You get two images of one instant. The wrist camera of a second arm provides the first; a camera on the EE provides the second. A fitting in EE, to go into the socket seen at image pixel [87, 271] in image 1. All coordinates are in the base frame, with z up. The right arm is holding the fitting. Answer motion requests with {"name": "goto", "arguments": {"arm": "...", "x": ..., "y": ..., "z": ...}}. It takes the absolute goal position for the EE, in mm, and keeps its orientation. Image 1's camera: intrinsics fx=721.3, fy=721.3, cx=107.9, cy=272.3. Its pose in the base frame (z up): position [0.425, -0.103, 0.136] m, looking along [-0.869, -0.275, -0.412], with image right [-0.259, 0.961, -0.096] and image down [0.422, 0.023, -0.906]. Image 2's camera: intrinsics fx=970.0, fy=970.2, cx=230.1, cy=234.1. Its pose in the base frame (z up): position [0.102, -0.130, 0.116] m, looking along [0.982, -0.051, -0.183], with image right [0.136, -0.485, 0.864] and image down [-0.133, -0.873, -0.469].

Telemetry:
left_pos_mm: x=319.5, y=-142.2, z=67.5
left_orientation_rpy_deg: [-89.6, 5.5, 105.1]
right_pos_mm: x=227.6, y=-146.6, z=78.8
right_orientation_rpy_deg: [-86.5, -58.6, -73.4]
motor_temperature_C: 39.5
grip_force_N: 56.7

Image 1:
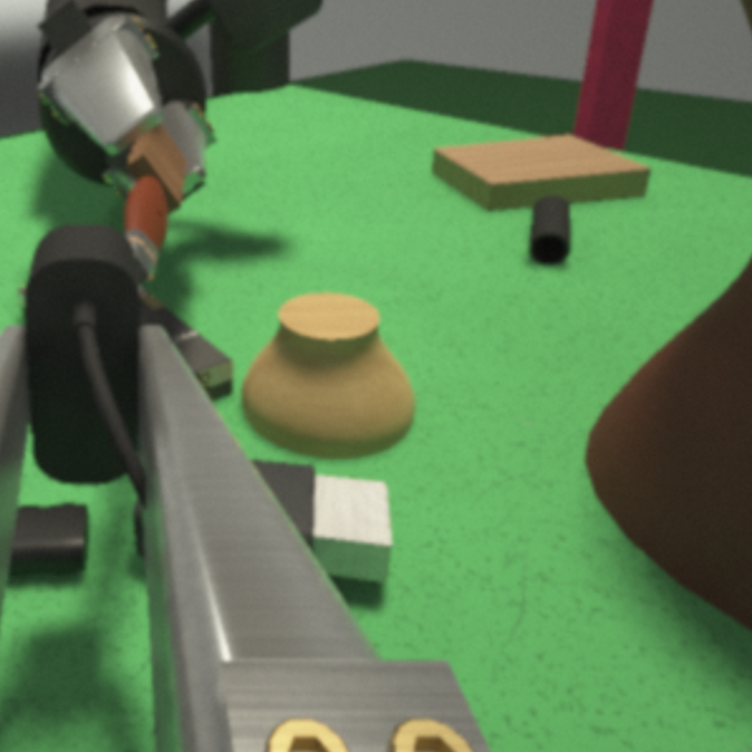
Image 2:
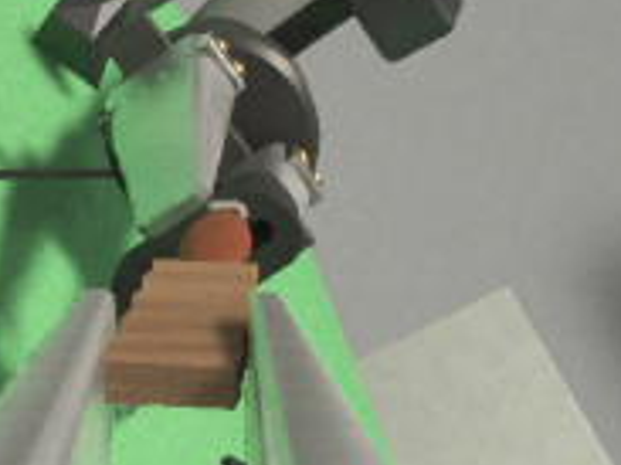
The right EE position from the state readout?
x=227.6, y=-146.6, z=78.8
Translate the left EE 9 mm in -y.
{"name": "goto", "arguments": {"arm": "left", "x": 319.5, "y": -151.2, "z": 67.5}}
